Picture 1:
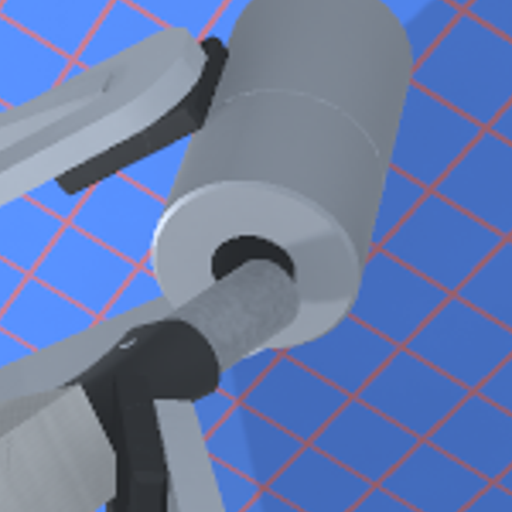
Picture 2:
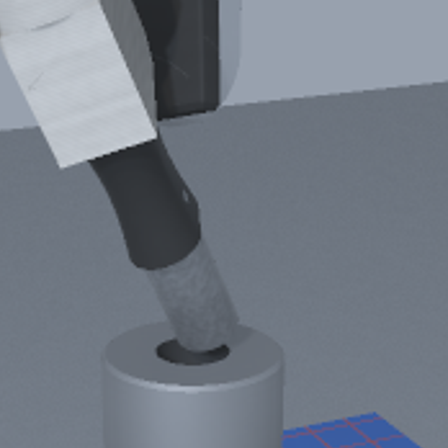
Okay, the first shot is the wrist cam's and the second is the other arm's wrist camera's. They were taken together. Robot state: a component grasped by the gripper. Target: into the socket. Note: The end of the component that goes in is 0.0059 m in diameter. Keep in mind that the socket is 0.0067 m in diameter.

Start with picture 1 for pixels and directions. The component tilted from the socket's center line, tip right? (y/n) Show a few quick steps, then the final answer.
Tip at [270, 291]
20 mm back along its center line: [97, 411]
If it were straight, that would be at [218, 465]
The difference has a component of 132.4 px left
At about 14.18 px/mm, that's 132.4 / 14.18 = 9.3 mm
Its rear end leans asin(9.3 / 20) = 28° that way, so its tip points right
=> yes

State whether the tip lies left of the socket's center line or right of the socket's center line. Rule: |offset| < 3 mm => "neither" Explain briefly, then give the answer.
Tip at [270, 291], socket at [253, 270]
Gap along the axis ≈ 1.7 mm
Pushed straight in, it lands at [274, 278]
Its miss has a component of 22.7 px right
Scale that way ≈ 12.91 px/mm
Offset = 22.7 / 12.91 = 1.8 mm
=> neither

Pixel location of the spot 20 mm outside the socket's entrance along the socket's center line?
[200, 440]

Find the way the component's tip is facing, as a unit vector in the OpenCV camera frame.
[0.71, -0.44, 0.56]

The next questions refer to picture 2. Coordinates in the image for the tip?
[208, 329]

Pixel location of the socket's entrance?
[192, 350]

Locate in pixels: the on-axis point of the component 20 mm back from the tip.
[129, 155]

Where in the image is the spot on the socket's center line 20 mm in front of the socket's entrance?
[192, 130]

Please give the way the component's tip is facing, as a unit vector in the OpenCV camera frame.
[0.32, 0.66, 0.68]

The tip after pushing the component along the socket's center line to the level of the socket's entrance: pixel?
[208, 346]

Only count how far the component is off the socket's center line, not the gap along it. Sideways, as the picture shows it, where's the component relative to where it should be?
Too far right

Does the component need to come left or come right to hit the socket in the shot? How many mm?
Left, 1.4 mm
